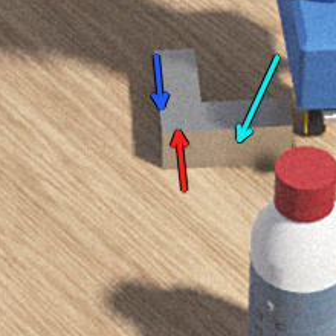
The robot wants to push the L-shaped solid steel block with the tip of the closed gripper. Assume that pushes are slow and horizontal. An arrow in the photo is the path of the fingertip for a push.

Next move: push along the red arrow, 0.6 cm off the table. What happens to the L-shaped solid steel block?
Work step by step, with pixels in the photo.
The push goes from [184, 189] to [178, 132].
In the photo, it goes mostly up.
The center of mass is at [206, 118]. Projected to the push's height, it's at [206, 128].
The push's line passes left of the center of mass.
Pushing up, left of the center of mass, turns it clockwise.
Answer: It slides, and turns clockwise by about 30° (seen from above).
